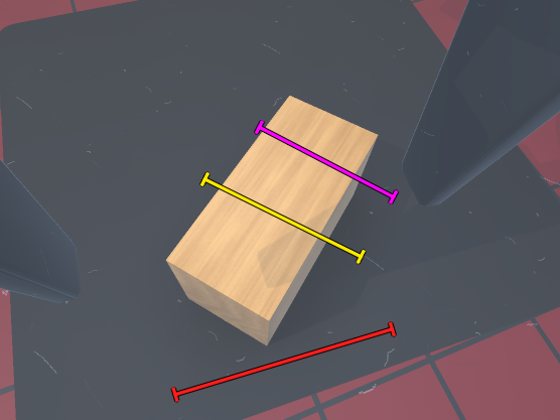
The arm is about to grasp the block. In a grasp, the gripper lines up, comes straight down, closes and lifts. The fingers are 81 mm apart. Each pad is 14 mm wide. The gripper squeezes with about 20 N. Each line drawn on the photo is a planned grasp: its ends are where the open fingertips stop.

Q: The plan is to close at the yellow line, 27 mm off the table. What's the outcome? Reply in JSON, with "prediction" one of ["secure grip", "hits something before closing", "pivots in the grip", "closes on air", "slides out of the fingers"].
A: {"prediction": "secure grip"}
